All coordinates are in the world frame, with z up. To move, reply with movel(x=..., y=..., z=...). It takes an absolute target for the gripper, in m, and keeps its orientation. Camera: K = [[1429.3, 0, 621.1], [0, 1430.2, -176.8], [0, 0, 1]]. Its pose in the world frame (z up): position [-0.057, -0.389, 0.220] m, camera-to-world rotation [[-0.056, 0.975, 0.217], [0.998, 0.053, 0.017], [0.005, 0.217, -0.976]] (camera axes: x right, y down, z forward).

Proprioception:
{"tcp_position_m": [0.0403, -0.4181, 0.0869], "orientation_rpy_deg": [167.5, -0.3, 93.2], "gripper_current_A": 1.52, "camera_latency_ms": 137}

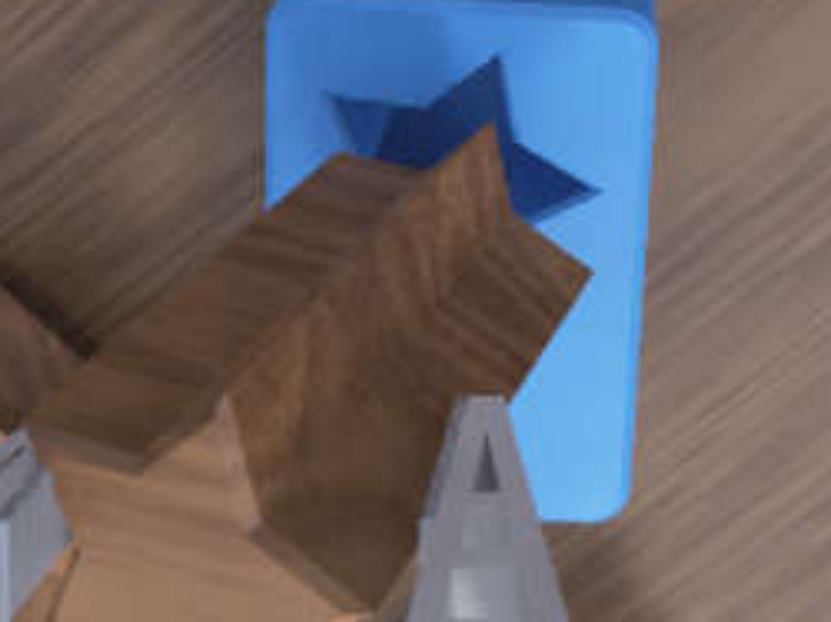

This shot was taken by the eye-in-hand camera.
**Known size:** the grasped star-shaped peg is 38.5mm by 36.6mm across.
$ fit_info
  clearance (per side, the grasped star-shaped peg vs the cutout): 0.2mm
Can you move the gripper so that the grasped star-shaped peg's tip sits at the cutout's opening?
movel(x=0.0368, y=-0.4205, z=0.0764)
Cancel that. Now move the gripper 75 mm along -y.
movel(x=0.0403, y=-0.4931, z=0.0869)
